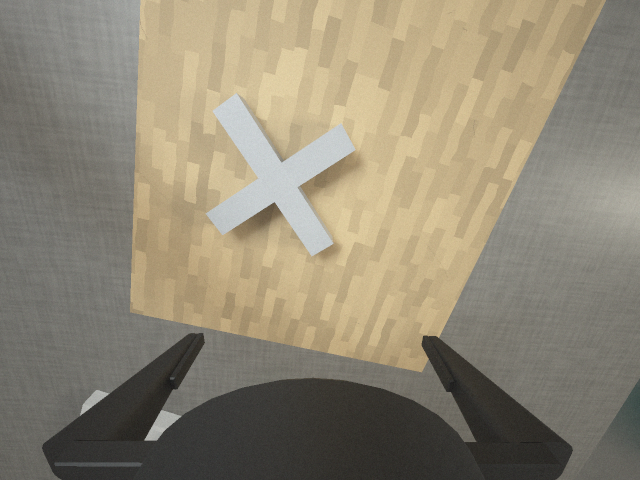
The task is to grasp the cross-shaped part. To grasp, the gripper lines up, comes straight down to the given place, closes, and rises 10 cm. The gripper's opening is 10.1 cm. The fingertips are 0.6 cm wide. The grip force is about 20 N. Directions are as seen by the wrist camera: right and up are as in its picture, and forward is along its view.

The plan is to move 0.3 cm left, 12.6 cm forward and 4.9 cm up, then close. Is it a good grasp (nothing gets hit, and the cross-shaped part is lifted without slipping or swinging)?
No

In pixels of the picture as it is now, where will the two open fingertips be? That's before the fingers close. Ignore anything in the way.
[260, 235] and [366, 237]
